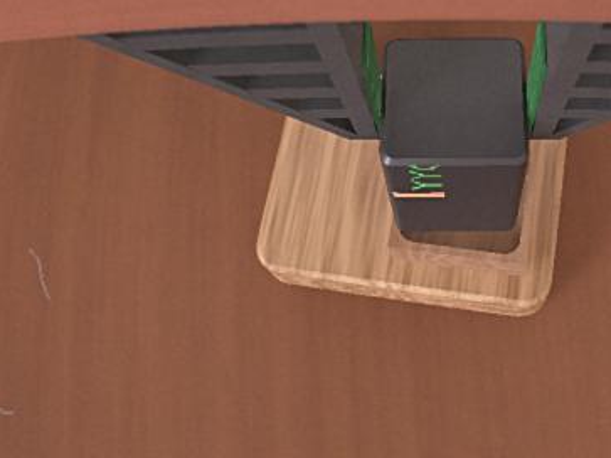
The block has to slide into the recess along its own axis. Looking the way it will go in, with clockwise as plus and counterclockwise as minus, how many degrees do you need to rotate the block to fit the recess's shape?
+8°
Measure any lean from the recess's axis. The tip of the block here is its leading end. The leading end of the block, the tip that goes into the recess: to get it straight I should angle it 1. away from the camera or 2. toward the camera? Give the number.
1
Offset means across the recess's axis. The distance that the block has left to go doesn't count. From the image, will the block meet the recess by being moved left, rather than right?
No
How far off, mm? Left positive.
1.8 mm
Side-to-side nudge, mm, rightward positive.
1.8 mm
